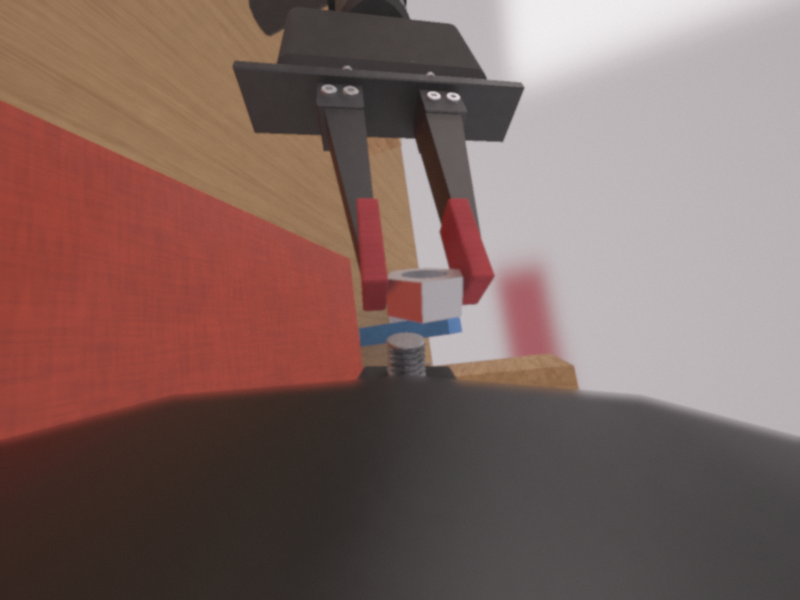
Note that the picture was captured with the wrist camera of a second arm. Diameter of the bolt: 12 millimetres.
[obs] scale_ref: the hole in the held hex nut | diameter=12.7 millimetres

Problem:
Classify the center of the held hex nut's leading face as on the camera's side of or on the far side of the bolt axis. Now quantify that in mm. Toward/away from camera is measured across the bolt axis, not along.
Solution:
4 mm to the camera's side
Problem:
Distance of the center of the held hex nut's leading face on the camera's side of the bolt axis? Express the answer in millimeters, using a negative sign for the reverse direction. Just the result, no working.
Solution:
4
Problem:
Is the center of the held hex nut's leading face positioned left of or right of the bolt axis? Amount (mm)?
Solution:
6 mm right
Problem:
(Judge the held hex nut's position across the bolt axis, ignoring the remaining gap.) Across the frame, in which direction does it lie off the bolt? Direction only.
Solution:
right
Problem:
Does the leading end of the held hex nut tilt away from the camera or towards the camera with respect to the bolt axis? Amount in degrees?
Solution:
1° away
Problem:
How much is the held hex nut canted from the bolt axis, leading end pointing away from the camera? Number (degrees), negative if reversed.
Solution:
1
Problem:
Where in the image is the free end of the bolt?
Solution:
[405, 339]
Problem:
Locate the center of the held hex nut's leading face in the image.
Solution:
[425, 310]
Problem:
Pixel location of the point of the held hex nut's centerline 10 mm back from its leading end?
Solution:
[424, 274]
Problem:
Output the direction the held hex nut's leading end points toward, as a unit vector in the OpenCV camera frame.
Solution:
[0.04, 0.96, 0.27]
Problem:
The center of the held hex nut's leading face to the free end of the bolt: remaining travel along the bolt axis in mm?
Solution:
10 mm
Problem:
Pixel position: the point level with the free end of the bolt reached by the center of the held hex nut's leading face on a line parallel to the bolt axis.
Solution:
[425, 344]
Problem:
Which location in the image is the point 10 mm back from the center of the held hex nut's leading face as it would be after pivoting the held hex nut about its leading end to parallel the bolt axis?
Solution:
[425, 274]
